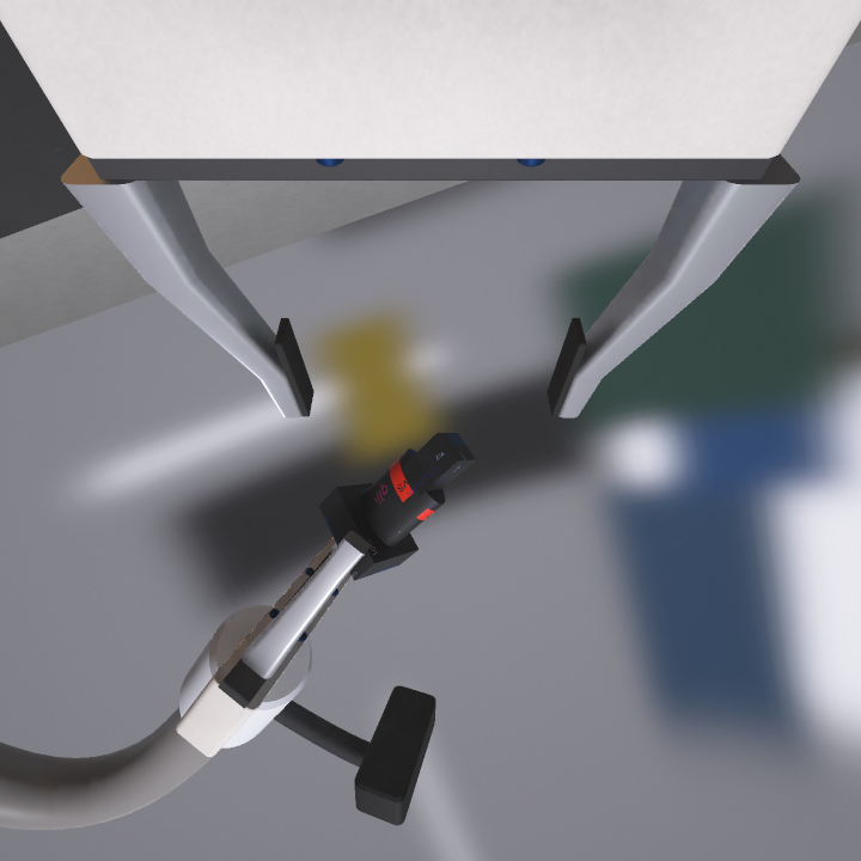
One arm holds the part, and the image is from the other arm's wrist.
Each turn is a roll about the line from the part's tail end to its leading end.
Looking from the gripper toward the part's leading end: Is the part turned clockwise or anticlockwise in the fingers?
anticlockwise
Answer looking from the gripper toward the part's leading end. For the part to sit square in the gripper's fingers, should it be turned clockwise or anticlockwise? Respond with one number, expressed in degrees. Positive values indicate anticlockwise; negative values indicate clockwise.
-28
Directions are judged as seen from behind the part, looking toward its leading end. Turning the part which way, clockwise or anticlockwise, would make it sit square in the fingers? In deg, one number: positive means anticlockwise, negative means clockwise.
-28
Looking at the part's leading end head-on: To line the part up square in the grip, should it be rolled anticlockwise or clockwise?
anticlockwise
